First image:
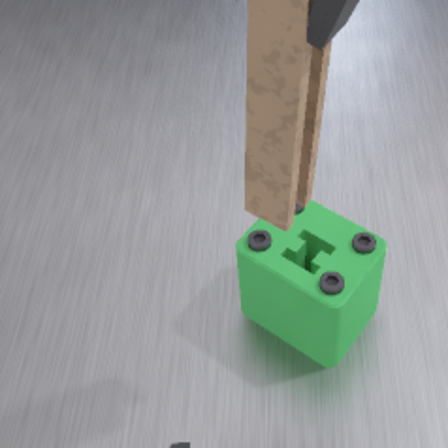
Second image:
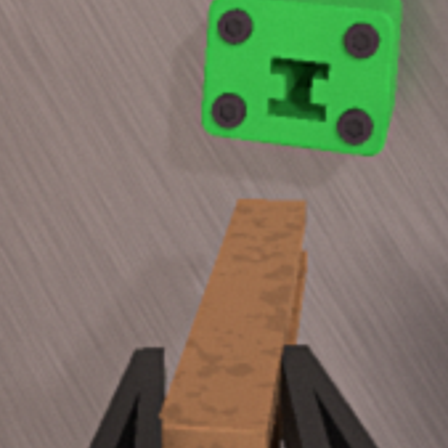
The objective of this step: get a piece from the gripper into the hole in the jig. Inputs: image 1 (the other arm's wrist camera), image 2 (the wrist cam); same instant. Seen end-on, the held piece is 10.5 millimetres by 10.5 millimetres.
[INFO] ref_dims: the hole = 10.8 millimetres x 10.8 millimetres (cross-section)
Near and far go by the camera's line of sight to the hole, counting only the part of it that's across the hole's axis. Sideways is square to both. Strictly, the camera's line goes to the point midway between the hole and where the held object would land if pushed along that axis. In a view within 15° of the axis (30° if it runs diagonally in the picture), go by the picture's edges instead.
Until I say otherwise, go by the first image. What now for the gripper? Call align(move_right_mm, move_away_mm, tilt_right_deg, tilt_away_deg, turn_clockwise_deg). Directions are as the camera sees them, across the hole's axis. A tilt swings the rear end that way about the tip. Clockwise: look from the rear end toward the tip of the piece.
align(7.4, 13.6, -3, 3, 5)
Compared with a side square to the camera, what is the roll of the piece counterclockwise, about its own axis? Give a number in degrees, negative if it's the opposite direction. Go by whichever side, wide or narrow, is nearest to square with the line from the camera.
-28
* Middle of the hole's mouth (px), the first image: [308, 251]
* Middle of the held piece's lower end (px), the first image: [278, 205]
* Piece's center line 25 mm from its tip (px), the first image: [284, 123]
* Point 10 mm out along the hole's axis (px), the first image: [309, 227]
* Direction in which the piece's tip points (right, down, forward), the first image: [-0.08, 0.67, 0.74]
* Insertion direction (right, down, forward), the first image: [-0.02, 0.71, 0.71]
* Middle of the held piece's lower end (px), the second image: [272, 233]
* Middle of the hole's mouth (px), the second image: [298, 89]
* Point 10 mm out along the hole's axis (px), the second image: [290, 100]
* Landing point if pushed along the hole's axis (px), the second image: [301, 173]
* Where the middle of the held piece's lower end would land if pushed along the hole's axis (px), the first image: [279, 295]
